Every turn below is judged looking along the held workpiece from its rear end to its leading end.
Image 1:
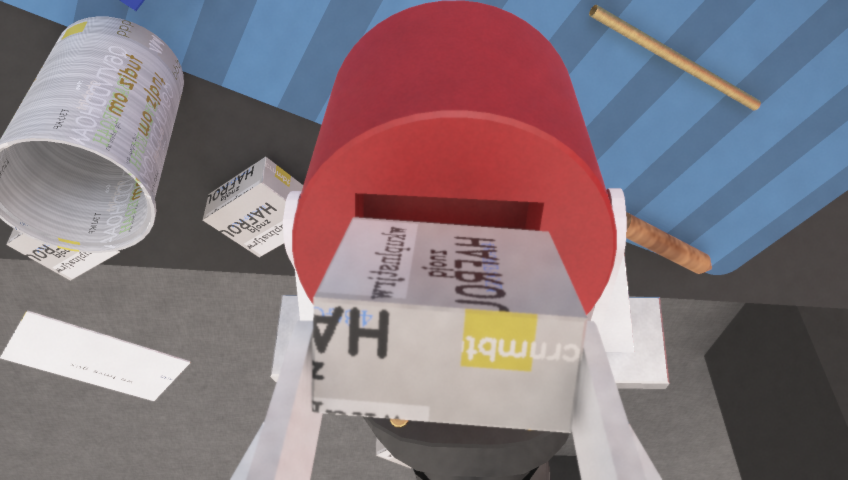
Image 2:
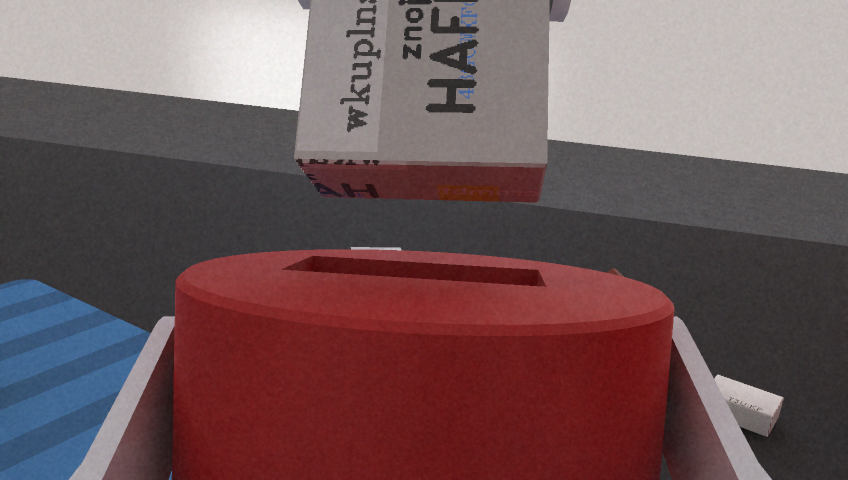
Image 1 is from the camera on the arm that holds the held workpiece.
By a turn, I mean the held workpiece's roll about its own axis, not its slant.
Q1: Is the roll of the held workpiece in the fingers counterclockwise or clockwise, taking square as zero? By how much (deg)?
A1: Clockwise, 4°
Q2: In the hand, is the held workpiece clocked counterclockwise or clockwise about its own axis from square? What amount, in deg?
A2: Clockwise, 4°
